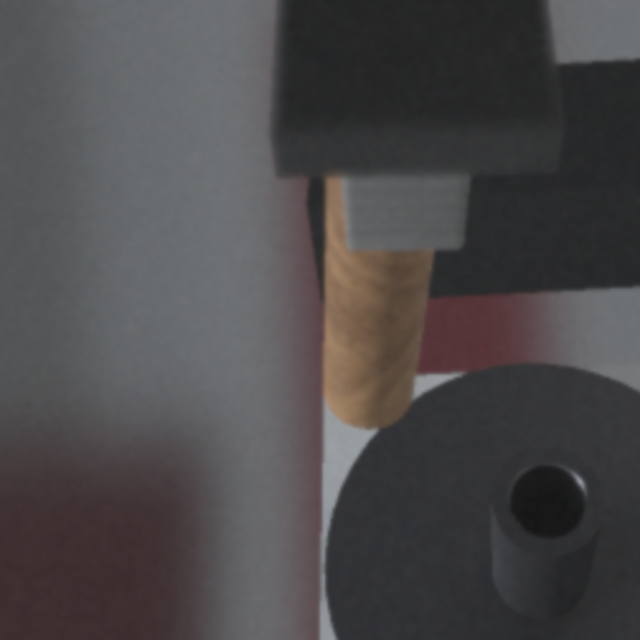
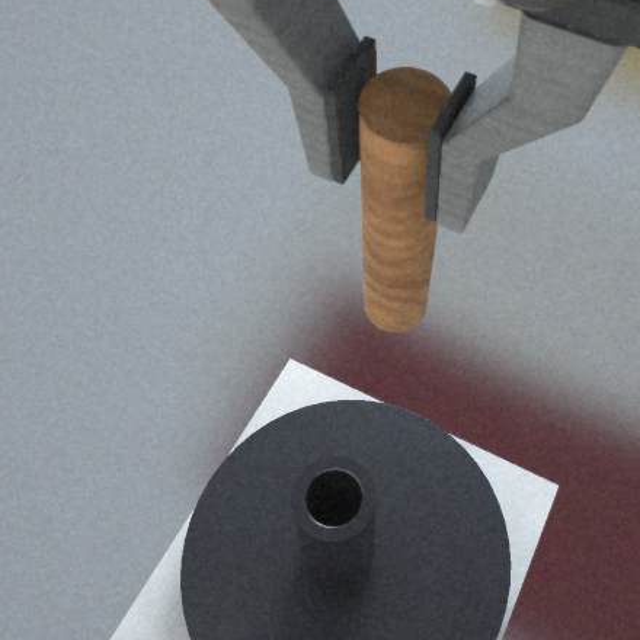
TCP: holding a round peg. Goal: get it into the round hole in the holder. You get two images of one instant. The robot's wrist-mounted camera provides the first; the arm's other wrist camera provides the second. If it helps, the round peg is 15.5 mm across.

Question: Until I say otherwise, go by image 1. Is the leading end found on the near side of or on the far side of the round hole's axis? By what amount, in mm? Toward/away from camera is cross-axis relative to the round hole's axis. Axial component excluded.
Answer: 1.2 mm to the far side
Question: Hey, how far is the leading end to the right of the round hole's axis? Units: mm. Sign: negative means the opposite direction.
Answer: -32.8
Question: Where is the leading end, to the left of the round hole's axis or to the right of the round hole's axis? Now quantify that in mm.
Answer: 32.8 mm left
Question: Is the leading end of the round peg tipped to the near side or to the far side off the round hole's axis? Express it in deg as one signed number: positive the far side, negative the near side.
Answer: -3
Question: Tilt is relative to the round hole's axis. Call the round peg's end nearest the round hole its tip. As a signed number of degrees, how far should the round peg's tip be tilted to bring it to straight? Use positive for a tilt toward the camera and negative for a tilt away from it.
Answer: -3°
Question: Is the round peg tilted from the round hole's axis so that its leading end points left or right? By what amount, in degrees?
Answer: 7° left
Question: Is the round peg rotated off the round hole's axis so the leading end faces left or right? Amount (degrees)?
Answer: 7° left
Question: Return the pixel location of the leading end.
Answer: (368, 388)
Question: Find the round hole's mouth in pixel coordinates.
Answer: (547, 499)
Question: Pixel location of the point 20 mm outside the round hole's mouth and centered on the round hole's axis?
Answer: (551, 464)
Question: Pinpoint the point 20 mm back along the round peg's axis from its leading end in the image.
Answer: (373, 328)
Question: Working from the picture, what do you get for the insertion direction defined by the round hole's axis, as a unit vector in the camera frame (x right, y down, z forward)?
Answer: [0.06, 0.57, 0.82]
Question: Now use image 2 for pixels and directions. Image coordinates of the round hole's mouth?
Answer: (334, 497)
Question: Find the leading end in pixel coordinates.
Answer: (395, 303)
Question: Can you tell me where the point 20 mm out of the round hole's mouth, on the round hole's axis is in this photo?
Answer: (331, 471)
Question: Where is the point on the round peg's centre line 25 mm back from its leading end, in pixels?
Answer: (398, 258)
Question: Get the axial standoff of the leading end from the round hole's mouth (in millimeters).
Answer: 56.5
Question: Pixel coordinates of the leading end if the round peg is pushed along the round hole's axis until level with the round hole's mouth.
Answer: (390, 401)
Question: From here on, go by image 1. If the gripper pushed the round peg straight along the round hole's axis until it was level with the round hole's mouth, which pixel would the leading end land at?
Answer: (392, 501)
